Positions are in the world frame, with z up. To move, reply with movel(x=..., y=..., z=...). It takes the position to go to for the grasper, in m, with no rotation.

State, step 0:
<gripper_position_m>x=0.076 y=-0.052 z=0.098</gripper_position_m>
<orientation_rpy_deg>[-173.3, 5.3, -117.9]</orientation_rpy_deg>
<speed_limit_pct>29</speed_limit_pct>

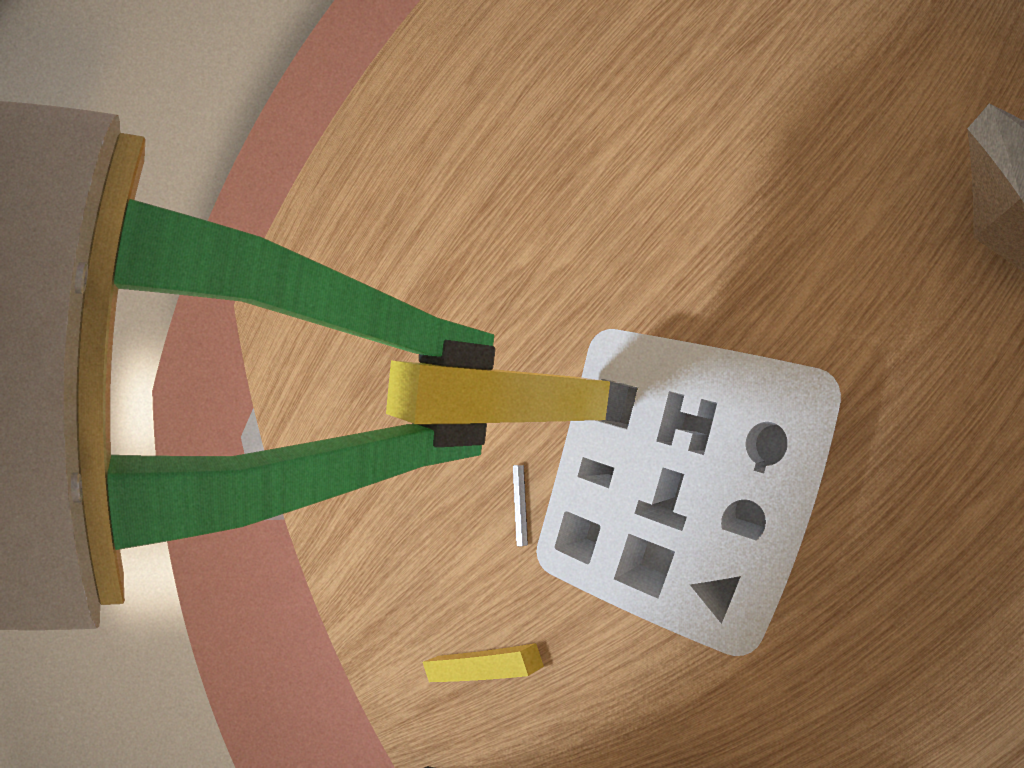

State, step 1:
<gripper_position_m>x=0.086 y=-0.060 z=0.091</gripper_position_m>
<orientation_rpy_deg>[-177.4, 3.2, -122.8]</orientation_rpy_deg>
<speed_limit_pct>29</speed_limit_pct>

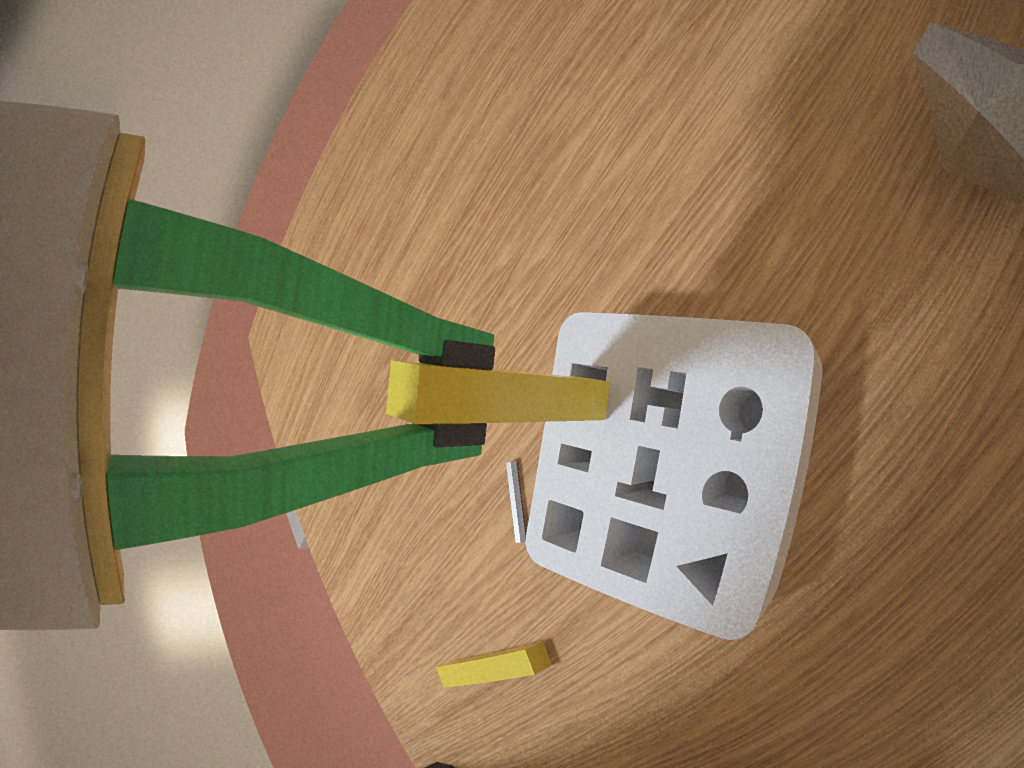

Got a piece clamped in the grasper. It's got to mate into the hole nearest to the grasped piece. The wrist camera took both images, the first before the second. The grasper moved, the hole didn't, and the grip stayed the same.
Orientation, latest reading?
[-177.4, 3.2, -122.8]

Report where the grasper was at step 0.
x=0.076 y=-0.052 z=0.098

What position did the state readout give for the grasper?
x=0.086 y=-0.060 z=0.091
